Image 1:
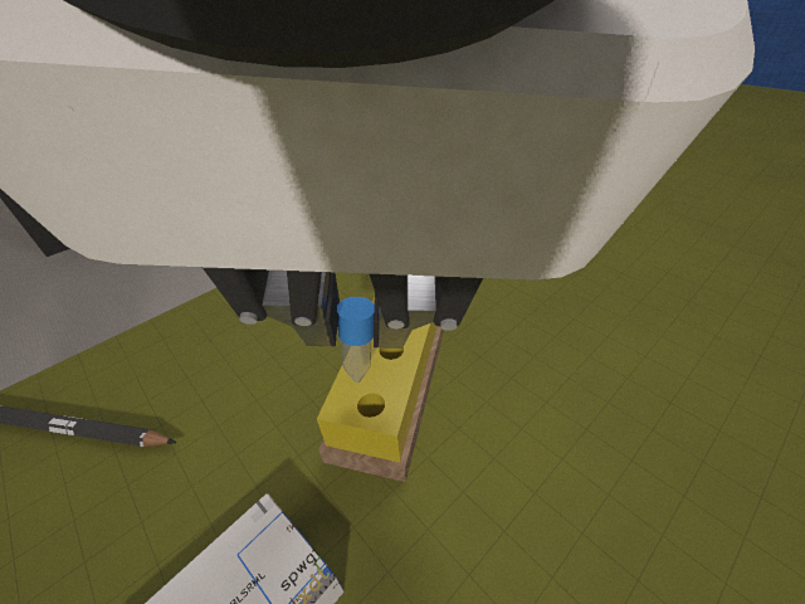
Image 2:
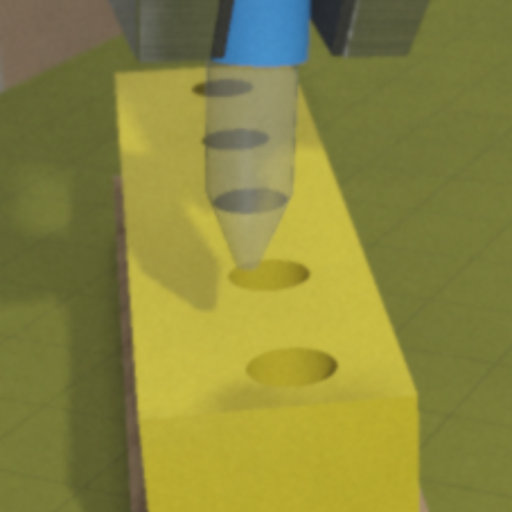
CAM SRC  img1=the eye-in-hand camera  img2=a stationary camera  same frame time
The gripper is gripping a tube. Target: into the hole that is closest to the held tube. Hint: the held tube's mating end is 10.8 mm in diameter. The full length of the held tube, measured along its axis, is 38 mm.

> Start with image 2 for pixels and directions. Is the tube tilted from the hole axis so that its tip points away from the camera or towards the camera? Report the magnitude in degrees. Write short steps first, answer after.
Tip at x=246, y=266
30 mm back along its center line: x=254, y=18
If it were straight, that would be at x=230, y=22
The difference has a component of 5.4 px away from the camera
At about 2.21 px/mm, that's 5.4 / 2.21 = 2.4 mm
Its upper end leans asin(2.4 / 30) = 5° that way, so its tip points towards the camera
=> Towards, 5°
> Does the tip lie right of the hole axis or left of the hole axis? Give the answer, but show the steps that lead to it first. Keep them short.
Tip at x=246, y=266, hole at x=292, y=366
Gap along the axis ≈ 13.6 mm
Pushed straight in, it lands at x=253, y=365
Its miss has a component of 38.3 px left
Scale that way ≈ 7.83 px/mm
Offset = 38.3 / 7.83 = 4.9 mm
=> Left
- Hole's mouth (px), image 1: x=371, y=405
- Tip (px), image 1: x=357, y=380
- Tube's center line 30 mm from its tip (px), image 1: x=356, y=324
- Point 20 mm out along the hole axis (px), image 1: x=365, y=375
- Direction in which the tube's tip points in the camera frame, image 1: [-0.06, 0.78, 0.62]
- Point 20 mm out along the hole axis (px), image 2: x=283, y=218
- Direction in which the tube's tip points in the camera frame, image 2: [-0.06, 0.90, 0.43]
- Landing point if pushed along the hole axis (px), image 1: x=361, y=400
